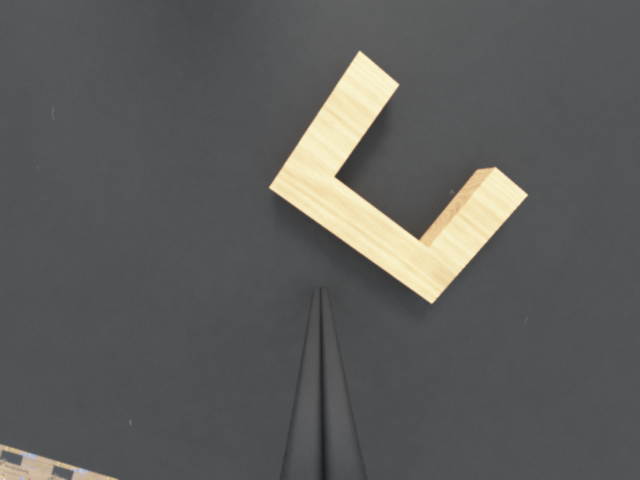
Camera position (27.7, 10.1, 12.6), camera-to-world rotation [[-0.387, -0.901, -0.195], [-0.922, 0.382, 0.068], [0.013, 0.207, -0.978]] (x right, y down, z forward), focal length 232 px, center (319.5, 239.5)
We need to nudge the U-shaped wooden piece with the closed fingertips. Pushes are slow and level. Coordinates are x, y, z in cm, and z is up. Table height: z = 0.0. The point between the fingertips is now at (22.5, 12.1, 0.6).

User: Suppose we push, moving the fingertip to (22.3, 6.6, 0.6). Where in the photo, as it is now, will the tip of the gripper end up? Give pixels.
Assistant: (416, 259)

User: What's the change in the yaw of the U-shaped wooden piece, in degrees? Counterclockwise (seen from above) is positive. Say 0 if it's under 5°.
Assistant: 16

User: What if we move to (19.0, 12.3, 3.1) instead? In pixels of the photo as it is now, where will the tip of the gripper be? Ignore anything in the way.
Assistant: (345, 381)

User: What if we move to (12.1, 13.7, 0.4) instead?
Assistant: (359, 437)
